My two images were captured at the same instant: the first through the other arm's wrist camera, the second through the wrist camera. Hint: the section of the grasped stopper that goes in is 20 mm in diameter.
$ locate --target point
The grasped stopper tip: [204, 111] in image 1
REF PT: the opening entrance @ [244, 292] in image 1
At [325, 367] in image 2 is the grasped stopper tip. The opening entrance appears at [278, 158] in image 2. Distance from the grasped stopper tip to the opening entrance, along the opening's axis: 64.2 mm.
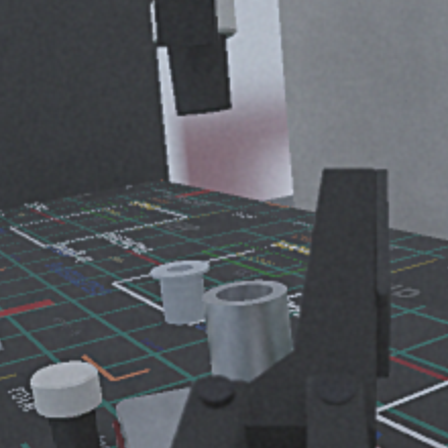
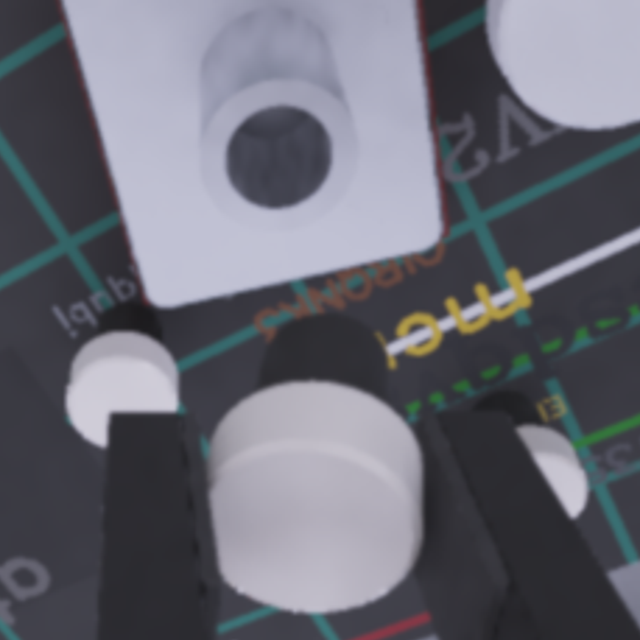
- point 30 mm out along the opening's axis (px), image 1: [235, 208]
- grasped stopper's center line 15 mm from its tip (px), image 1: [199, 67]
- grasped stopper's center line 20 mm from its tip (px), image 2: [315, 446]
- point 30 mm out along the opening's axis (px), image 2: [288, 225]
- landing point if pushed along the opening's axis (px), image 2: [297, 195]
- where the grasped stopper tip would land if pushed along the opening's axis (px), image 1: [223, 297]
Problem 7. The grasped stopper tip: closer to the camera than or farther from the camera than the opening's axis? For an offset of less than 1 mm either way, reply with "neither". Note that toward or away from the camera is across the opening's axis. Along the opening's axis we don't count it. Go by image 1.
closer
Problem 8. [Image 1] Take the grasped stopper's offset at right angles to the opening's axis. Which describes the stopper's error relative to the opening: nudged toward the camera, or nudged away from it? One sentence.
It's nudged toward the camera.
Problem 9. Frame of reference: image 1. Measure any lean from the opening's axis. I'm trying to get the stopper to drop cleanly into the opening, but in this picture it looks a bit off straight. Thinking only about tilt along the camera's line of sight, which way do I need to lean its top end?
Toward the camera
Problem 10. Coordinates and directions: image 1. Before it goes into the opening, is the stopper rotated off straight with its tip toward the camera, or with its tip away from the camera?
It's rotated with its tip toward the camera.
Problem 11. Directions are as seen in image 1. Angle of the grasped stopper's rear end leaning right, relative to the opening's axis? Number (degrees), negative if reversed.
-2
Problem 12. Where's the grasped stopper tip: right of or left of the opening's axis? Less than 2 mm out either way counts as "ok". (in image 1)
left
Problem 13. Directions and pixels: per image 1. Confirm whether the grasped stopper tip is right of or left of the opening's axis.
left
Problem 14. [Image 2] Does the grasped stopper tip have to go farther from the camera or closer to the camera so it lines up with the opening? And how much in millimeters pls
8.0 mm closer
